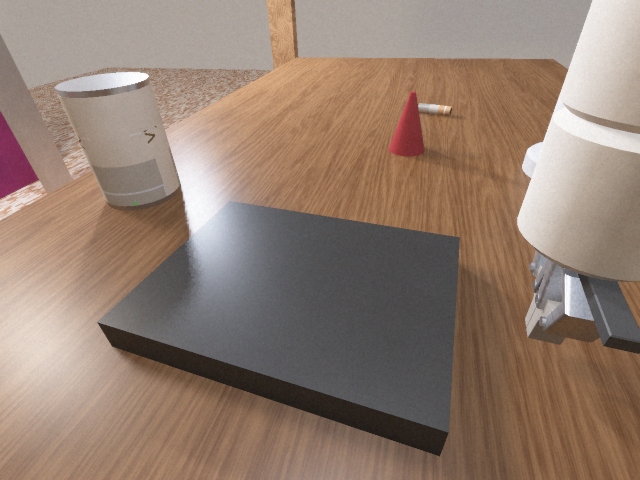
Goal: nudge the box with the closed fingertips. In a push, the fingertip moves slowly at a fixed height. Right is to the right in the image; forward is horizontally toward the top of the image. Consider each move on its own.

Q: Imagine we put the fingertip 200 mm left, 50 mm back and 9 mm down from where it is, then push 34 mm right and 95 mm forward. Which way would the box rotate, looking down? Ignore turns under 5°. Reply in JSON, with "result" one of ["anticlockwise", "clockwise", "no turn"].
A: {"result": "clockwise"}

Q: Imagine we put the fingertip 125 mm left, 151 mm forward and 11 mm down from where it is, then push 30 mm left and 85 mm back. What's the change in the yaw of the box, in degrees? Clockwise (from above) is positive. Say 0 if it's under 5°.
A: -17

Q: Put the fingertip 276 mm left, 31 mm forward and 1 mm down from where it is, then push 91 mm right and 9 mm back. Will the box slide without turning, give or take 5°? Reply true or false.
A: false
